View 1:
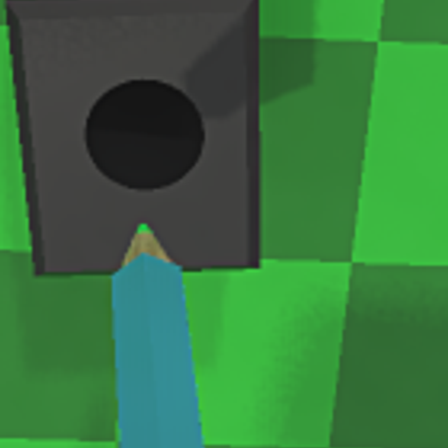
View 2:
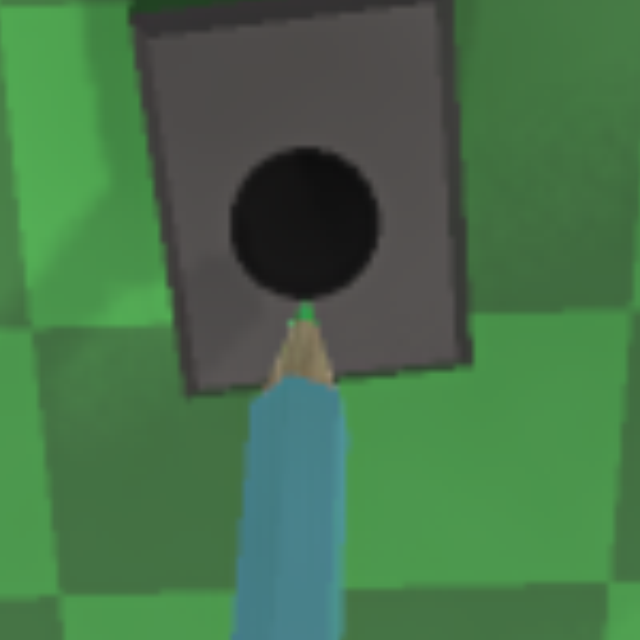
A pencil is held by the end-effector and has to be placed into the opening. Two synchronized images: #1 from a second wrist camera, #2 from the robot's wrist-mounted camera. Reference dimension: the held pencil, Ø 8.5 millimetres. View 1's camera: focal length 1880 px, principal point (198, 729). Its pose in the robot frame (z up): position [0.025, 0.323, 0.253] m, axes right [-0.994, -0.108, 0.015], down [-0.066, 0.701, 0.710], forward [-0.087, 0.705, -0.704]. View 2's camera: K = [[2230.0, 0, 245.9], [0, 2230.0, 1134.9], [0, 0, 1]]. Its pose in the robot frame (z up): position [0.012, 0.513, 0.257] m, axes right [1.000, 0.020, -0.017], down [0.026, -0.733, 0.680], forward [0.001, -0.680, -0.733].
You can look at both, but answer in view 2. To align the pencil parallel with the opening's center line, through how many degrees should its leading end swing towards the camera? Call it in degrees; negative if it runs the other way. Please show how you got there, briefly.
Leading end at (306, 307)
30 mm back along its center line: (294, 513)
If it were straight, that would be at (307, 464)
The difference has a component of 50.5 px away from the camera
At about 11.86 px/mm, that's 50.5 / 11.86 = 4.3 mm
Its tail end leans asin(4.3 / 30) = 8° that way, so its leading end points towards the camera
Answer: -8
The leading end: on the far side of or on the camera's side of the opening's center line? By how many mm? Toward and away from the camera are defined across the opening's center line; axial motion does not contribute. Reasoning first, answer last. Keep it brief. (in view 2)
View 2: leading end at (306, 307), opening at (304, 225)
View 1: leading end at (142, 227), opening at (144, 135)
Let g be the gap along the axis, d the offset away from view 2's camera, and s the offset to the right in view 2
s ≈ 0.1 mm
In view 2 it looks 6.6 mm out along the axis: 0.35 g + 0.94 d = 6.6
In view 1 it looks 9.8 mm out along the axis: 0.46 g - 0.88 d - 0.03 s = 9.8
Solving: g = 20.3 mm, d = -0.5 mm
Answer: Camera's side, 0.5 mm
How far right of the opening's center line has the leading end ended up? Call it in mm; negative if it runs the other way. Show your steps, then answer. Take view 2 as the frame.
Leading end at (306, 307), opening at (304, 225)
Gap along the axis ≈ 20.1 mm
Pushed straight in, it lands at (305, 220)
Its miss has a component of 0.8 px right
Scale that way ≈ 10.61 px/mm
Offset = 0.8 / 10.61 = 0.1 mm
Answer: +0.1
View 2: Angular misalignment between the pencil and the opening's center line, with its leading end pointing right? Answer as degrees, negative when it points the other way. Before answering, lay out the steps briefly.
Leading end at (306, 307)
30 mm back along its center line: (294, 513)
If it were straight, that would be at (307, 464)
The difference has a component of 13.3 px left
At about 12.75 px/mm, that's 13.3 / 12.75 = 1.0 mm
Its tail end leans asin(1.0 / 30) = 2° that way, so its leading end points right
Answer: +2
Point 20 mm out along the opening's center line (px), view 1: (143, 222)
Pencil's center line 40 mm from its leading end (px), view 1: (157, 391)
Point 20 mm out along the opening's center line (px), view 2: (305, 312)
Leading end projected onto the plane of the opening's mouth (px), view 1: (143, 139)
